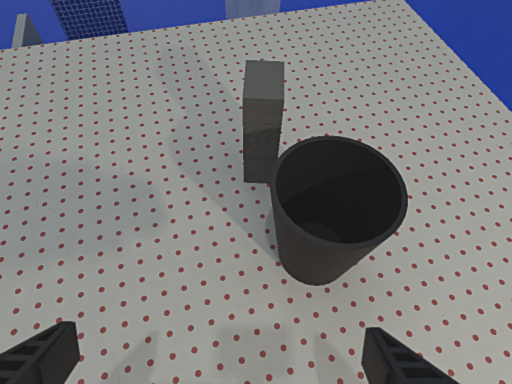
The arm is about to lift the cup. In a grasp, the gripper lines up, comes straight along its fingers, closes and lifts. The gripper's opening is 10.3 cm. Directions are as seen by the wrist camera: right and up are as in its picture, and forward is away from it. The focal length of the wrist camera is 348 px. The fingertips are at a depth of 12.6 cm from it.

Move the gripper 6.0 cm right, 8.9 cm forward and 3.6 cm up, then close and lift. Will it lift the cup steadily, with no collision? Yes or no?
Yes
